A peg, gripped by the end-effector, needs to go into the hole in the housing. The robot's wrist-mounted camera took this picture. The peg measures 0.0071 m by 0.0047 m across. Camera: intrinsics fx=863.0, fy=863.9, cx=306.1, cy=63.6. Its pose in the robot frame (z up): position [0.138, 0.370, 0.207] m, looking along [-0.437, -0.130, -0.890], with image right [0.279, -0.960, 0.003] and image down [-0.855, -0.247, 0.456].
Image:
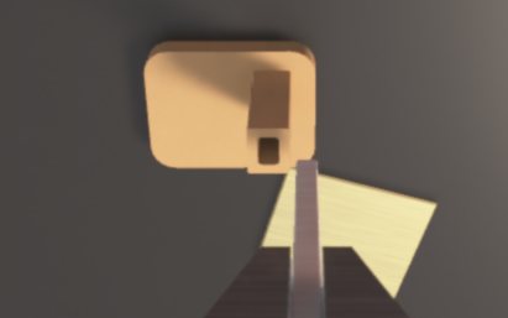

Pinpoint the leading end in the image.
(306, 174)

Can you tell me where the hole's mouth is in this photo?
(268, 151)

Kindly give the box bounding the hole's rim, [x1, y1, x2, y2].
[256, 137, 279, 164]

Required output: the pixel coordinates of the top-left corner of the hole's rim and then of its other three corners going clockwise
(256, 137), (279, 137), (279, 164), (257, 164)

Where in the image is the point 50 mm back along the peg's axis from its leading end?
(306, 271)

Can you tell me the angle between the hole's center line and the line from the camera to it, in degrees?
33°

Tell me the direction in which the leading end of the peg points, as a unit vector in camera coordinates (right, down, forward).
[0.00, -0.21, 0.98]

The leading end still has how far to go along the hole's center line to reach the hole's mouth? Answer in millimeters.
7.8 mm

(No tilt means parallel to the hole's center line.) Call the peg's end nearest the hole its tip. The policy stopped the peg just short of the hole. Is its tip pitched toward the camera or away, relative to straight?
Its tip is pitched away from the camera.

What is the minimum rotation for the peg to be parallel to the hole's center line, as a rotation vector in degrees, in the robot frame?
[4, -15, 0]

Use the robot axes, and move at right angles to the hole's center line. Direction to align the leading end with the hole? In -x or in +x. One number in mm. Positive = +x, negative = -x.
-1.4

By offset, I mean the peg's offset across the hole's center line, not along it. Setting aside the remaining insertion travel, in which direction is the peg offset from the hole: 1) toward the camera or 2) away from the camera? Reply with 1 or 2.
2

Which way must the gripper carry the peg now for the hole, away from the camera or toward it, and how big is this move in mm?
Toward the camera, 0.8 mm.

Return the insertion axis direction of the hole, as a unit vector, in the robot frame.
[0.00, 0.00, -1.00]

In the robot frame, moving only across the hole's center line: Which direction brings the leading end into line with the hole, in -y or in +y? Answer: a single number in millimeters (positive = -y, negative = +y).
-8.9

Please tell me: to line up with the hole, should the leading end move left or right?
left

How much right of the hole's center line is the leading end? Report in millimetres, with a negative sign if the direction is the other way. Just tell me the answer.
+9.0

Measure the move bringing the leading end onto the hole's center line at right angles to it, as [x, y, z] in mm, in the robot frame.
[-1.4, 8.9, 0.0]

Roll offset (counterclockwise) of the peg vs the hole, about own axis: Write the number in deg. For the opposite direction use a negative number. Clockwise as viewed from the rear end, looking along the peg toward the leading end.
0
